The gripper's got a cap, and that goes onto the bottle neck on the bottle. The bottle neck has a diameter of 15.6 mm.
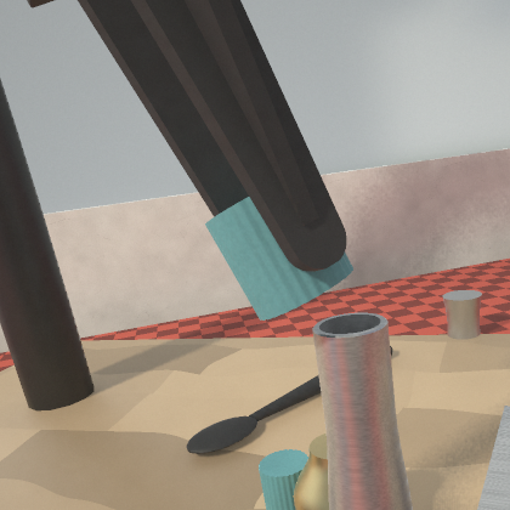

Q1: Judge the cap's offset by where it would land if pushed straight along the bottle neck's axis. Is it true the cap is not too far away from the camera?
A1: Yes

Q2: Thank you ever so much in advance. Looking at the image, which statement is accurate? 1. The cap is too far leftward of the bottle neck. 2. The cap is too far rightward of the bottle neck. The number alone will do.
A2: 1

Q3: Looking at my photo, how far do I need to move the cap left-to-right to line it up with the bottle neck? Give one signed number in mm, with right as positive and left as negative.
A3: +8 mm

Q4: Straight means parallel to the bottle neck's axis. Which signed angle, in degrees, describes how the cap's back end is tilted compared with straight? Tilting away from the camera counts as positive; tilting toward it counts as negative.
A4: +4°

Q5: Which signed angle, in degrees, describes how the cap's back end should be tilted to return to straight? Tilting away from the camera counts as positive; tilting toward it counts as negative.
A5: -4°

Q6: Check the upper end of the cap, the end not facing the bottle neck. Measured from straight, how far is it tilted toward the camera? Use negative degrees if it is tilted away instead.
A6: -4°

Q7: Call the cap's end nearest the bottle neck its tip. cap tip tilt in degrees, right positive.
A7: 21
